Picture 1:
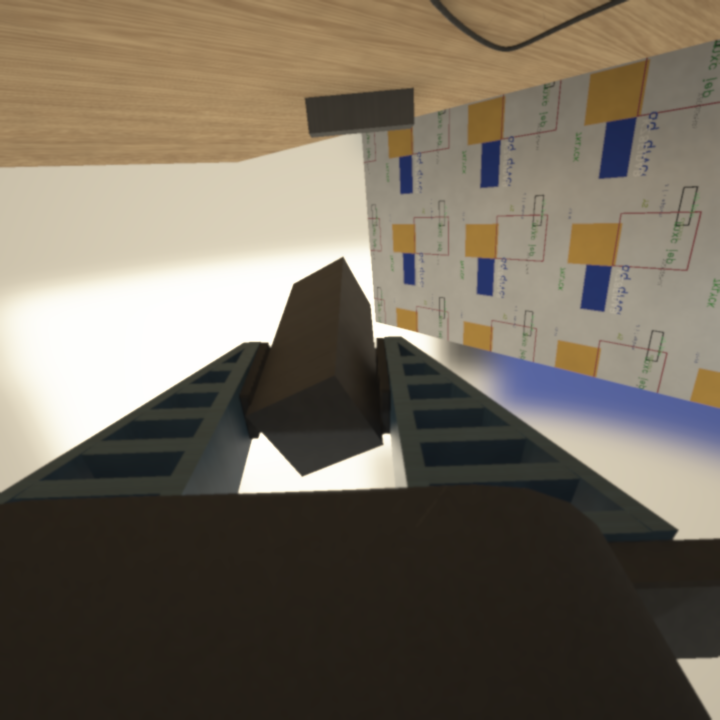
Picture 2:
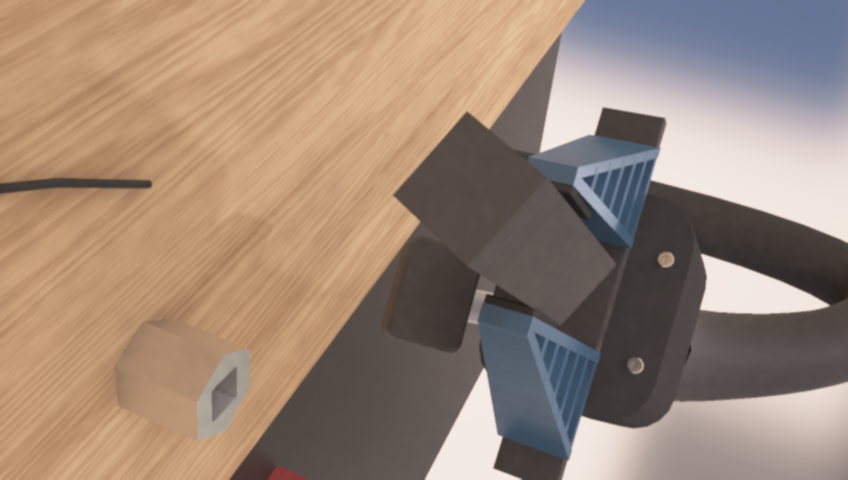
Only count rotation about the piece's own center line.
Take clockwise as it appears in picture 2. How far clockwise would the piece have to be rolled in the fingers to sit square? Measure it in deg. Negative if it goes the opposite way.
-26
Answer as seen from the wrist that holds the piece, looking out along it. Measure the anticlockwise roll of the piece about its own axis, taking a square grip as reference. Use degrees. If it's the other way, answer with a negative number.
26
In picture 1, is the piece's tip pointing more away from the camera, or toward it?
Away
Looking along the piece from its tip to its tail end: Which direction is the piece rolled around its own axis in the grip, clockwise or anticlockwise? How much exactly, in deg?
26 deg clockwise
